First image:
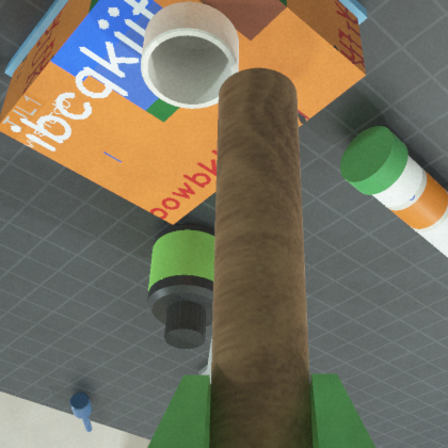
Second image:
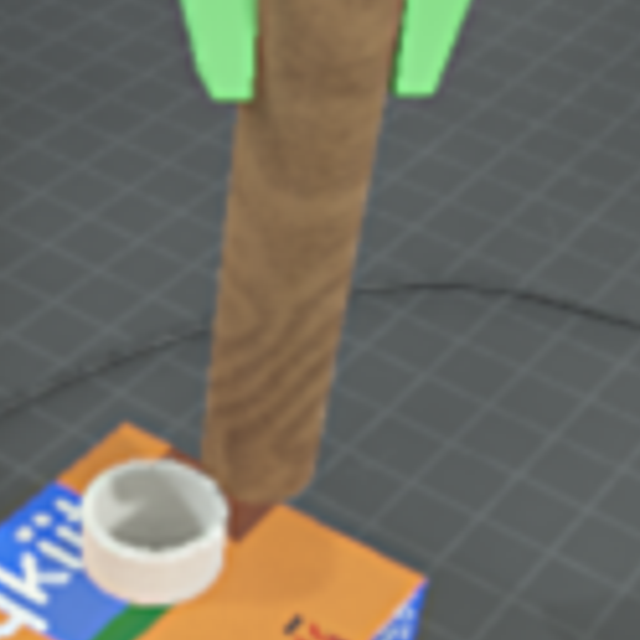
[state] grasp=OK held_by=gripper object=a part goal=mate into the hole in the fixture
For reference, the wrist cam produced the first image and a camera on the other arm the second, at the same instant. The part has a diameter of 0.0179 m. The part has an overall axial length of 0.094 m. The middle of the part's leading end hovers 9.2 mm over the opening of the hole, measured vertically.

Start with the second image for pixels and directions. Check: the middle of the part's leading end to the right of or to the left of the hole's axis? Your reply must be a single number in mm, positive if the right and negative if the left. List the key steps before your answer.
Tip at (257, 459), hole at (154, 507)
Gap along the axis ≈ 9.2 mm
Pushed straight in, it lands at (253, 501)
Its miss has a component of 98.8 px to the right
Scale that way ≈ 6.26 px/mm
Offset = 98.8 / 6.26 = 15.8 mm
Answer: 15.8
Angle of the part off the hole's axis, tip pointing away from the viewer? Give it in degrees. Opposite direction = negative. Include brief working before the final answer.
Tip at (257, 459)
50 mm back along its center line: (294, 210)
If it were straight, that would be at (285, 183)
The difference has a component of 24.5 px toward the viewer
At about 4.13 px/mm, that's 24.5 / 4.13 = 5.9 mm
Its rear end leans asin(5.9 / 50) = 7° that way, so its tip points away from the viewer
Answer: 7
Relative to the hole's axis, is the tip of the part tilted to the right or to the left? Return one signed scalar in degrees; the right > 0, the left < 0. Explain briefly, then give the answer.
Tip at (257, 459)
50 mm back along its center line: (294, 210)
If it were straight, that would be at (285, 183)
The difference has a component of 9.6 px to the right
At about 7.49 px/mm, that's 9.6 / 7.49 = 1.3 mm
Its rear end leans asin(1.3 / 50) = 1° that way, so its tip points to the left
Answer: -1
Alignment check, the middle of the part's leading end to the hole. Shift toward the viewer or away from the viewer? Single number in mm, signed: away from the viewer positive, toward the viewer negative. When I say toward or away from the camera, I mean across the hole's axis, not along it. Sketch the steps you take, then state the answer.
The second image: tip at (257, 459), hole at (154, 507)
The first image: tip at (257, 97), hole at (189, 71)
Let g be the gap along the axis, d the offset away from the second image's camera, and s the offset to the right in the second image
s ≈ 15.8 mm
In the second image it looks 8.2 mm out along the axis: 0.72 g + 0.69 d - 0.03 s = 8.2
In the first image it looks 3.7 mm out along the axis: 0.62 g - 0.78 d + 0.02 s = 3.7
Solving: g = 9.2 mm, d = 3.0 mm
Answer: -3.0
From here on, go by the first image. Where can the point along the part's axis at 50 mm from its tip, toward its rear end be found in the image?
(259, 293)
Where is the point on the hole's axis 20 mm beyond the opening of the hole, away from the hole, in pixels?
(184, 130)
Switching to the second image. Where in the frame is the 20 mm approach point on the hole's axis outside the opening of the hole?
(158, 411)
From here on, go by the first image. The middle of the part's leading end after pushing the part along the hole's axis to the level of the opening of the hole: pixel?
(257, 71)
